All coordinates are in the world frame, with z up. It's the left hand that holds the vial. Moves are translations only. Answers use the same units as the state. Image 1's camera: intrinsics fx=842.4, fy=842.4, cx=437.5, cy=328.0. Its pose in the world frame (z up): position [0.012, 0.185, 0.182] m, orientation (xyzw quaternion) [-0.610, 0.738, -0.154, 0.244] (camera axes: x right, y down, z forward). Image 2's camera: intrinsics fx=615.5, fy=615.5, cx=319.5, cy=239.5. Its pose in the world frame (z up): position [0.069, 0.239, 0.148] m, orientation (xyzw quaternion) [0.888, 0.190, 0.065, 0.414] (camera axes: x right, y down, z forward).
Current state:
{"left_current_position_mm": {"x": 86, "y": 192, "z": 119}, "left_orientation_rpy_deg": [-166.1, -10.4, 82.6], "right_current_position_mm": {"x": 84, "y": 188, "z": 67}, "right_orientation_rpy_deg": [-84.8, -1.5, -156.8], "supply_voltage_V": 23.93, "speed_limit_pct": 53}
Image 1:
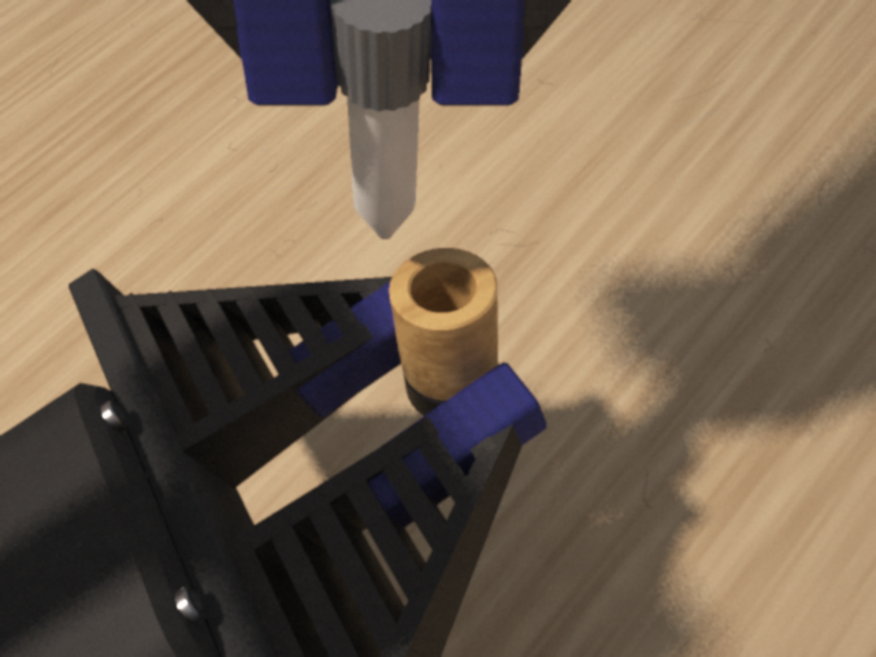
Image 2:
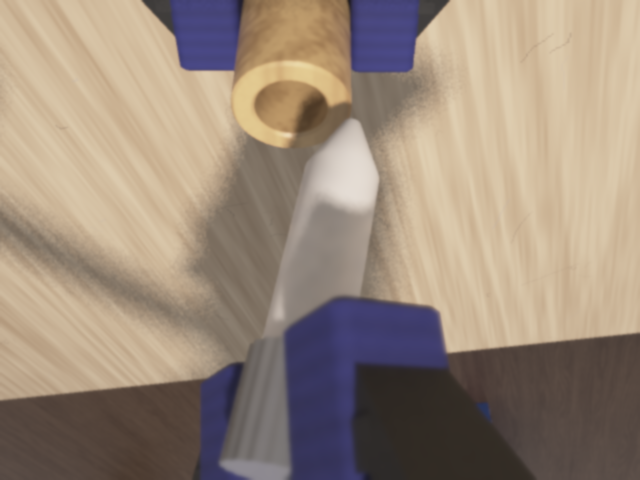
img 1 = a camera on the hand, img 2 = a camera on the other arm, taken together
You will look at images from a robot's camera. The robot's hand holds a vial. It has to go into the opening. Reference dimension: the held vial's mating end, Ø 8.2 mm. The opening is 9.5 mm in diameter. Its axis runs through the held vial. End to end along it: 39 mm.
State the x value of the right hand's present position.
84

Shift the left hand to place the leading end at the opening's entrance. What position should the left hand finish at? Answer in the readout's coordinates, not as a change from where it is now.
{"x": 80, "y": 186, "z": 112}
